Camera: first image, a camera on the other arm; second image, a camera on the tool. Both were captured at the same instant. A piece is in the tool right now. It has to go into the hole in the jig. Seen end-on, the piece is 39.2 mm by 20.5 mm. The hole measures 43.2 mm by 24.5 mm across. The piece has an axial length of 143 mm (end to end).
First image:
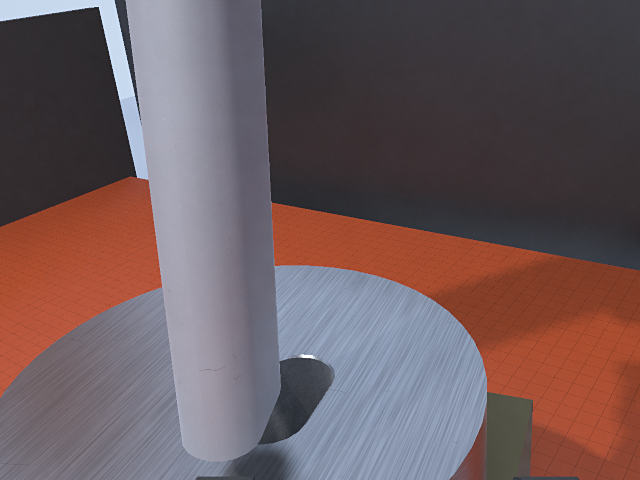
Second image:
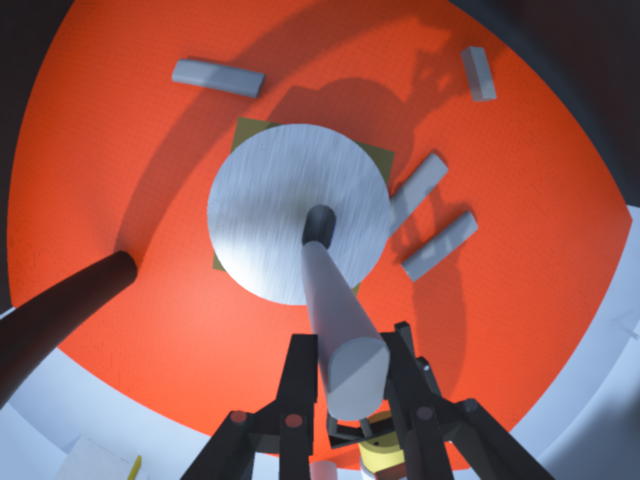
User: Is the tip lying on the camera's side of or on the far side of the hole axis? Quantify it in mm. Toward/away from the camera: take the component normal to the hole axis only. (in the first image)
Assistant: camera's side, 21.8 mm
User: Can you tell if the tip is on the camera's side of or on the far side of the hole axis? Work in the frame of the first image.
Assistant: camera's side
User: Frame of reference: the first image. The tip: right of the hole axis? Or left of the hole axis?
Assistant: left
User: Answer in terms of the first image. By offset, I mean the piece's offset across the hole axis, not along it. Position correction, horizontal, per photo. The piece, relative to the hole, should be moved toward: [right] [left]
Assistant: Right
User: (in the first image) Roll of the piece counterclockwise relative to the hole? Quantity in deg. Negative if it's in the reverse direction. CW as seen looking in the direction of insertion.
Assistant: 13
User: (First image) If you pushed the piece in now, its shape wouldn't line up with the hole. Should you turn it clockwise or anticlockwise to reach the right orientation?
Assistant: Turn it clockwise.
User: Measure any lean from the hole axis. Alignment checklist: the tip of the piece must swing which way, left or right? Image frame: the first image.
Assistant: right
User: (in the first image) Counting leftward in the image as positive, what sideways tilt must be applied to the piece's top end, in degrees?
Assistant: 5°
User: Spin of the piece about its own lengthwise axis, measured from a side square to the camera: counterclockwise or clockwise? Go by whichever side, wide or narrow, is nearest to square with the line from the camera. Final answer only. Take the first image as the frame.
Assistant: clockwise
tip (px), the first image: (234, 412)
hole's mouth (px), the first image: (281, 395)
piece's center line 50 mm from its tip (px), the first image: (219, 241)
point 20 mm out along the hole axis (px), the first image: (273, 340)
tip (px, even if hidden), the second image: (313, 264)
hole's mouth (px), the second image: (318, 230)
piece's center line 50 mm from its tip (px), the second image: (321, 286)
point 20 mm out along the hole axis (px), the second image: (320, 235)
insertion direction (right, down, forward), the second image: [-0.05, -0.24, 0.97]
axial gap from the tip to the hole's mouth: 13.8 mm
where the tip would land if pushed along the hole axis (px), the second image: (313, 259)
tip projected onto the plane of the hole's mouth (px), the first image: (241, 452)
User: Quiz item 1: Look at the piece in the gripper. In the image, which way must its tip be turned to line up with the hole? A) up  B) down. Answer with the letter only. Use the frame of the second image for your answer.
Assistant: A
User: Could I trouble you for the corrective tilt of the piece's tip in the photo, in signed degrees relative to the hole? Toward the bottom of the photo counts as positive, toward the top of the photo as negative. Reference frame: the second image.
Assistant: -2°
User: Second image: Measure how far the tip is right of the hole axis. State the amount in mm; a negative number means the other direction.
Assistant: -5.1
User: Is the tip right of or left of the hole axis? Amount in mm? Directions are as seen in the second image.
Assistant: left, 5.1 mm
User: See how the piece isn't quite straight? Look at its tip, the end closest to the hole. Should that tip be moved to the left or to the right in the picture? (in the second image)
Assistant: Right
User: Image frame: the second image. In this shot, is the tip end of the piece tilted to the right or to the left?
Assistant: It's tilted to the left.
